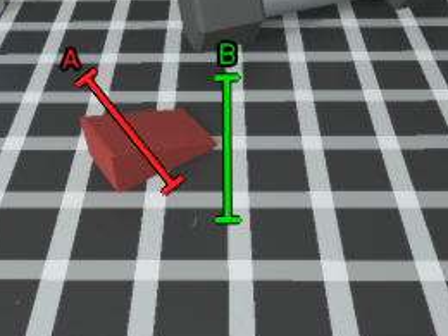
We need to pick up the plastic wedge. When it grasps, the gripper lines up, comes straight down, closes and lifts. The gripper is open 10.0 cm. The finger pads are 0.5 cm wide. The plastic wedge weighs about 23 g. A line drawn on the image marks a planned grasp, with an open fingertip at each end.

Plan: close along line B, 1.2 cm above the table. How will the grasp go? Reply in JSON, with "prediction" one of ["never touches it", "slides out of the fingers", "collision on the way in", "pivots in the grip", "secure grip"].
{"prediction": "never touches it"}
